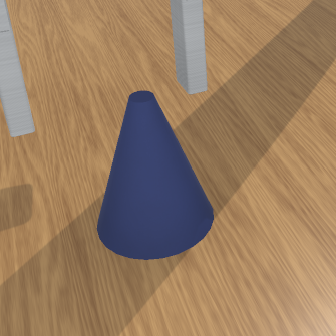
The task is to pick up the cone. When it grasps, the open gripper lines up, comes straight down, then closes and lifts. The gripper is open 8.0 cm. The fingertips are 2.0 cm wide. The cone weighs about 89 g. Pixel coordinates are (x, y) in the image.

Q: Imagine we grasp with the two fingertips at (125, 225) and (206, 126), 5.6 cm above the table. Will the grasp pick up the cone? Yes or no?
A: No
